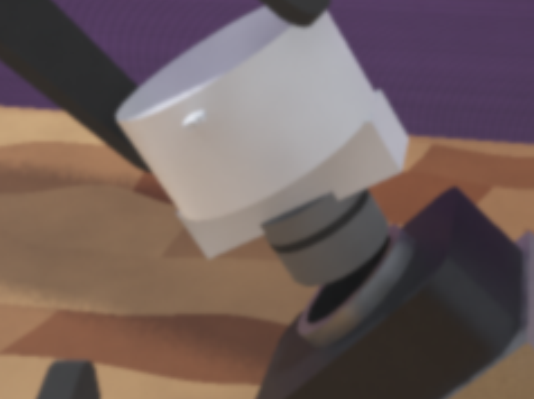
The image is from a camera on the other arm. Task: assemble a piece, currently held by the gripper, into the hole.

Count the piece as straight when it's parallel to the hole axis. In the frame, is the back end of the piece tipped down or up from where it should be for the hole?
up
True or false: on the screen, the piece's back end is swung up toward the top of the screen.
True
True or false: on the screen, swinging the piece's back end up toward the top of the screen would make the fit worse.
True
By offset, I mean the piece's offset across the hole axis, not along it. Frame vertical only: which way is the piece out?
Toward the top
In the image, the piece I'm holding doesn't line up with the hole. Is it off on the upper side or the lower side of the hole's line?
upper
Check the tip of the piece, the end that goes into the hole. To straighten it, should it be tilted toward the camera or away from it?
Toward the camera
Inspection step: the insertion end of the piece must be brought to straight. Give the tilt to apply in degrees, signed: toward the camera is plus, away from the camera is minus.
11°
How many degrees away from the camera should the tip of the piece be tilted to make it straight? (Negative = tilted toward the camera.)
-11°
